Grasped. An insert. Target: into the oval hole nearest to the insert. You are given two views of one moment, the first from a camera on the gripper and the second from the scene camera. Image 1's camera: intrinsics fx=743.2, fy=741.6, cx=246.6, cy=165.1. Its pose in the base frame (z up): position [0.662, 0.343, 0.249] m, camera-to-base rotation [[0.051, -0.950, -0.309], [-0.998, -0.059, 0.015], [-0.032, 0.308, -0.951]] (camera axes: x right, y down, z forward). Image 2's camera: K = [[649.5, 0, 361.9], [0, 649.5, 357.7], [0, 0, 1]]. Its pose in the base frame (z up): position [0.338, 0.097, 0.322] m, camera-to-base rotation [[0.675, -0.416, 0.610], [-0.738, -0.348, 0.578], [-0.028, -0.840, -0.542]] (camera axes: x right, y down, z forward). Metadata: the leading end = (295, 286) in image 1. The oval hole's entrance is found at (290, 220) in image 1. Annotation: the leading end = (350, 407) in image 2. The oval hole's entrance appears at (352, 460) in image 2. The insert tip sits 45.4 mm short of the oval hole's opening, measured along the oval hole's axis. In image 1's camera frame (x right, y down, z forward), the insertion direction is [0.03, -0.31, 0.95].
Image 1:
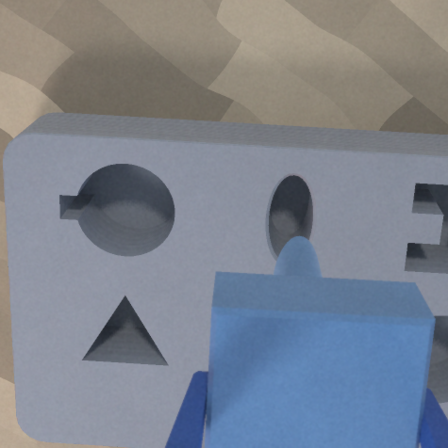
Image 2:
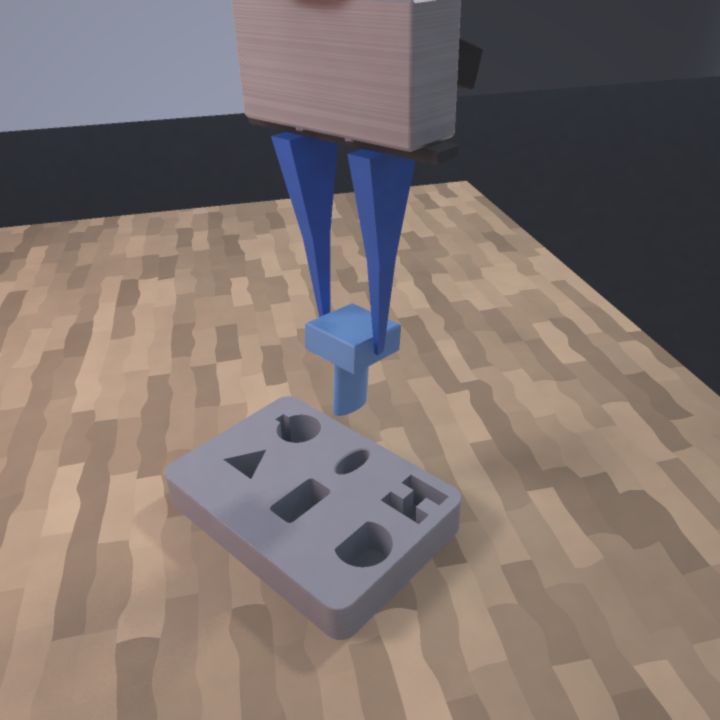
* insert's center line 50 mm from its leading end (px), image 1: (310, 386)
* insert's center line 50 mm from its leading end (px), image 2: (352, 338)
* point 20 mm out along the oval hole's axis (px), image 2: (351, 437)
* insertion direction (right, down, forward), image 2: [0.03, 0.84, 0.54]
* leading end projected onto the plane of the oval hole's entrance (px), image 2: (352, 460)
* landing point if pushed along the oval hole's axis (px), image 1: (291, 220)
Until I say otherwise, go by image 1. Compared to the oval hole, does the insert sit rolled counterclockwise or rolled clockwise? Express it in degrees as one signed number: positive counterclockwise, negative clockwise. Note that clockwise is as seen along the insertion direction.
-0.3
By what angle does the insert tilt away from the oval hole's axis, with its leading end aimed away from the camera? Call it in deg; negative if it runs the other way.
4.0
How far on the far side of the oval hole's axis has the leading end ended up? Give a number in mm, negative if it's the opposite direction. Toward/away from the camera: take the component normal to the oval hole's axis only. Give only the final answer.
0
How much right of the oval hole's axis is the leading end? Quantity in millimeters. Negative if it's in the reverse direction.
0
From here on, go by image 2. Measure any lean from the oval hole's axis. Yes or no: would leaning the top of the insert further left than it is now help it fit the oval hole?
yes
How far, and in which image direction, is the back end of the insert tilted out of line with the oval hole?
4.0° to the right
